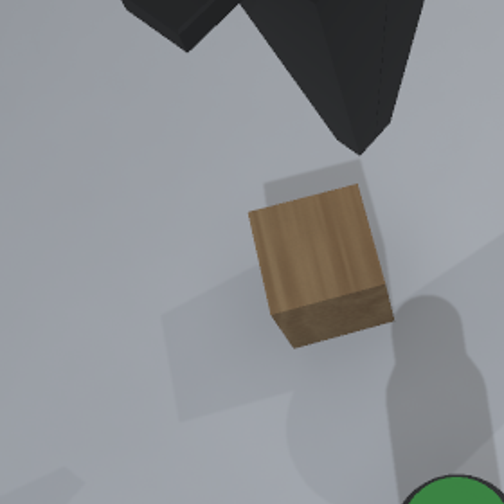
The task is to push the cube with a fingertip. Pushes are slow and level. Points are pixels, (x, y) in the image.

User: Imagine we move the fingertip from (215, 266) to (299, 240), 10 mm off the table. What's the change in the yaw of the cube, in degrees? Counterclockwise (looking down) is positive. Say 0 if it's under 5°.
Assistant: -40
